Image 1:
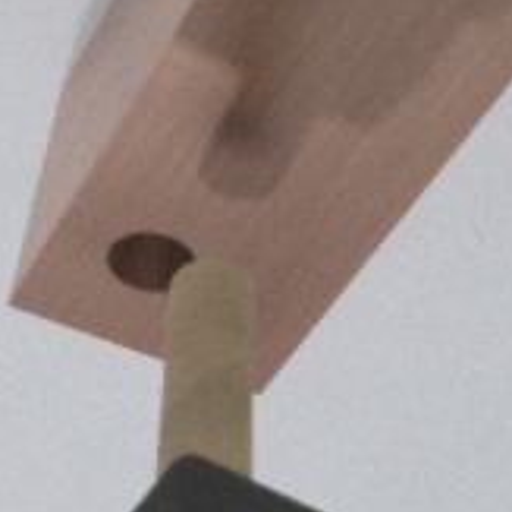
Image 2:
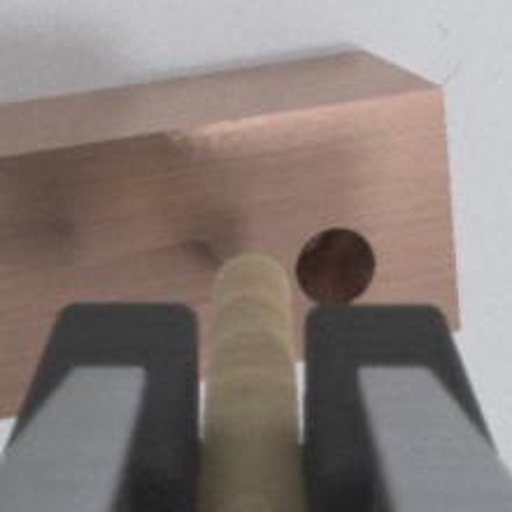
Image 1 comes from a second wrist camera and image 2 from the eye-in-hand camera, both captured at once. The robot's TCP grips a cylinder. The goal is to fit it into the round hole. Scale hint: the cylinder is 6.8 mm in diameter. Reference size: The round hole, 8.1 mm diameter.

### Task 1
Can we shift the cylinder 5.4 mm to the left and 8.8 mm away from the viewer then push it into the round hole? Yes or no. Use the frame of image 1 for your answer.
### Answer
No. Tilt the cylinder's rear end 3.3° to the left and 11.6° away from the viewer, pivoting on its leading end. Then make that move, and guide it straight in.
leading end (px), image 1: (212, 292)
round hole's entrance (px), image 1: (151, 263)
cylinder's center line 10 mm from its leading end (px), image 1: (208, 385)
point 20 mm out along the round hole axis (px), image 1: (115, 472)
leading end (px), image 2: (251, 289)
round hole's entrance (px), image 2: (335, 267)
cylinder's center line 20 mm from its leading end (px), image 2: (251, 382)
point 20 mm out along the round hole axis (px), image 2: (399, 338)
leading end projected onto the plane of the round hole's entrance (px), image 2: (233, 261)
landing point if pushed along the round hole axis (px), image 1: (224, 206)
